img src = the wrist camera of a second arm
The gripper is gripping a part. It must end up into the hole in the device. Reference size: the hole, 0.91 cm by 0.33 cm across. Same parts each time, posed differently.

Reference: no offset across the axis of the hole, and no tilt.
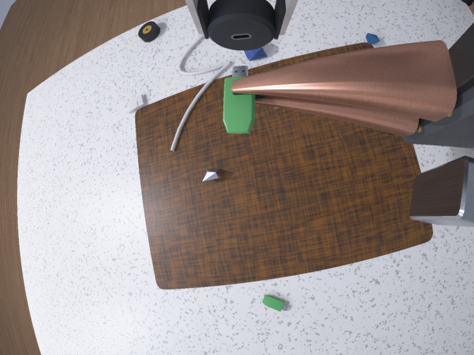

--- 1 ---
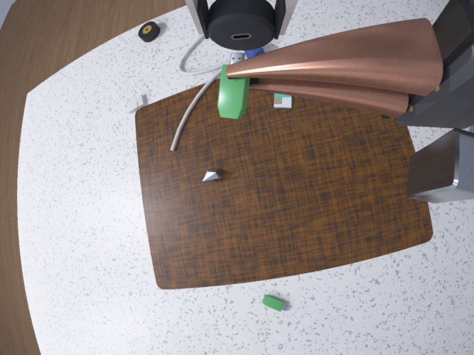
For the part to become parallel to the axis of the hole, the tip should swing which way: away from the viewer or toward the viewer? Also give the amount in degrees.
16° away

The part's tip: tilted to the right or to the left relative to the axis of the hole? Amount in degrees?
5° right

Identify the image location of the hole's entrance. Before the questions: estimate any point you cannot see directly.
[241, 36]

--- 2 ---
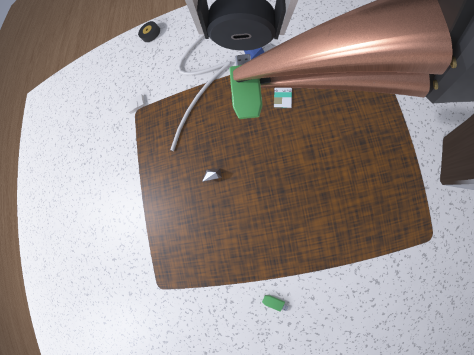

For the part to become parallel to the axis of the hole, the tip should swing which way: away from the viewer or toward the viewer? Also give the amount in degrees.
4° away

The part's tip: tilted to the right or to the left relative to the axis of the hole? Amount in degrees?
7° left

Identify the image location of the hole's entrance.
[241, 36]

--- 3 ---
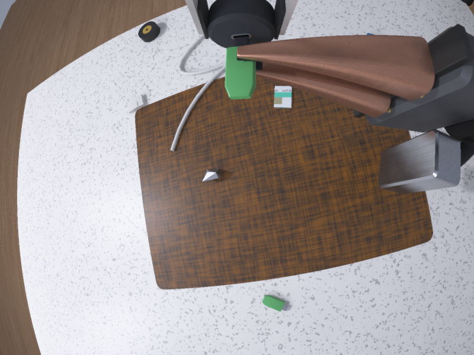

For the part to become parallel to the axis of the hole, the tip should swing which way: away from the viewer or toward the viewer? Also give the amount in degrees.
0°

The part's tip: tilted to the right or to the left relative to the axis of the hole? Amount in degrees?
0°

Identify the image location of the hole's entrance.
[241, 36]

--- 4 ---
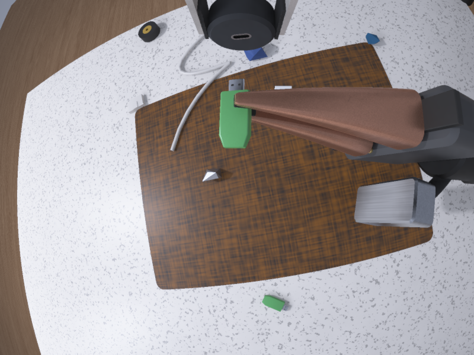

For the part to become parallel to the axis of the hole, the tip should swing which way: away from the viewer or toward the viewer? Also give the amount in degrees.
0°

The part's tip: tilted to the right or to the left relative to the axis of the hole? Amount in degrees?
0°

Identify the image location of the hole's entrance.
[241, 36]

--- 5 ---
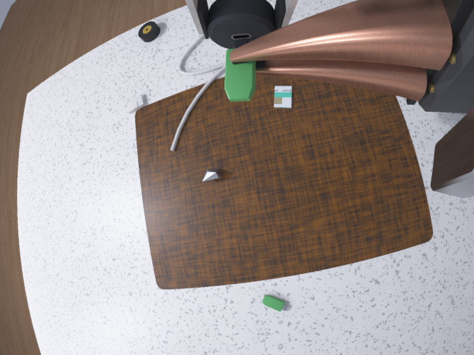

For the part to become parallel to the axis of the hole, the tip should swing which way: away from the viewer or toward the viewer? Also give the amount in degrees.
0°

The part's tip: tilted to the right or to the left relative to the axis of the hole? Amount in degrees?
0°

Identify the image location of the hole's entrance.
[241, 36]
